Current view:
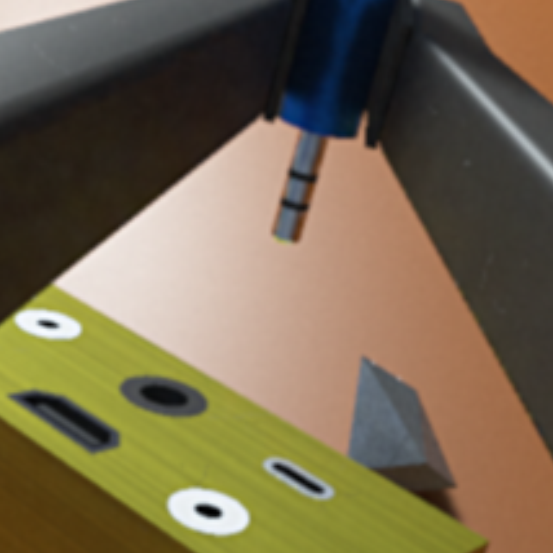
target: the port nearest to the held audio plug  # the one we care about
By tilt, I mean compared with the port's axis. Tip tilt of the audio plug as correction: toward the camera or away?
As correction, the tip should be tilted 2.0° toward the camera.

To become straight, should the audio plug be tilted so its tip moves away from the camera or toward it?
It should be tilted so its tip moves toward the camera.
